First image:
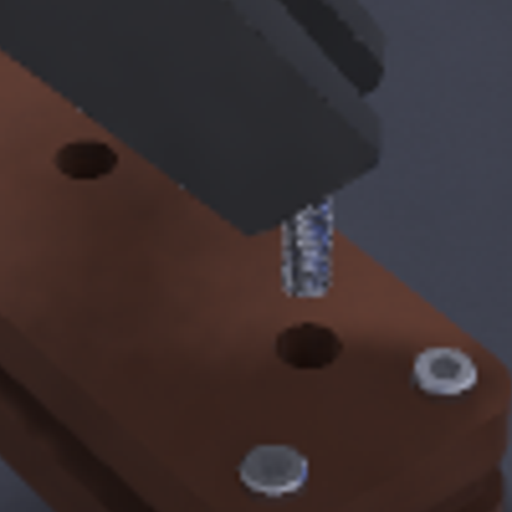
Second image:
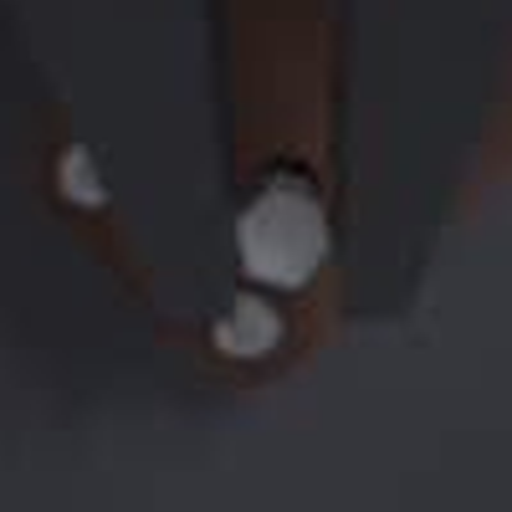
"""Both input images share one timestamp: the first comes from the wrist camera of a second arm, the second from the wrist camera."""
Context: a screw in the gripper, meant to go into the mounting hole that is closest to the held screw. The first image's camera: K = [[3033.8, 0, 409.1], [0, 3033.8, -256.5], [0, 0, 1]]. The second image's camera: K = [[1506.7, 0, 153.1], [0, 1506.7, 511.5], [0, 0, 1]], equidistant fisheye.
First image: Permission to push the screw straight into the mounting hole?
Yes. It's lined up and straight, so guide it straight in.

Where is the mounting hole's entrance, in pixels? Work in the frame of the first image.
(308, 346)

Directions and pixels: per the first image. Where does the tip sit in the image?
(306, 283)

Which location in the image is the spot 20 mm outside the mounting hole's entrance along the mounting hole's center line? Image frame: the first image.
(314, 153)

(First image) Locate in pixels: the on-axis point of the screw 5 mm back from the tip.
(307, 235)

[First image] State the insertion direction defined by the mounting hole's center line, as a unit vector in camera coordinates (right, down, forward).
[-0.04, 0.86, 0.51]

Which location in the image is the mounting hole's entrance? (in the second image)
(287, 188)

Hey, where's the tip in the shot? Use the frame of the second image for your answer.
(283, 196)

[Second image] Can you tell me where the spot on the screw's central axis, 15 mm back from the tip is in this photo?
(283, 227)

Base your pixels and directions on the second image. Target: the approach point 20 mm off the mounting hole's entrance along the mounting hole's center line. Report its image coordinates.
(289, 228)

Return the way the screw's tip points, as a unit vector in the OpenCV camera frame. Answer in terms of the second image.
[0.08, -0.34, 0.94]

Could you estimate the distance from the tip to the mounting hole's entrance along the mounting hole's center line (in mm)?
7.0 mm

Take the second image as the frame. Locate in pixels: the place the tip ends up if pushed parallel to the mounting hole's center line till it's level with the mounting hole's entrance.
(282, 185)

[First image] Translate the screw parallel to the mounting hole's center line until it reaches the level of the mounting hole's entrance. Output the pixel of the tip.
(304, 349)
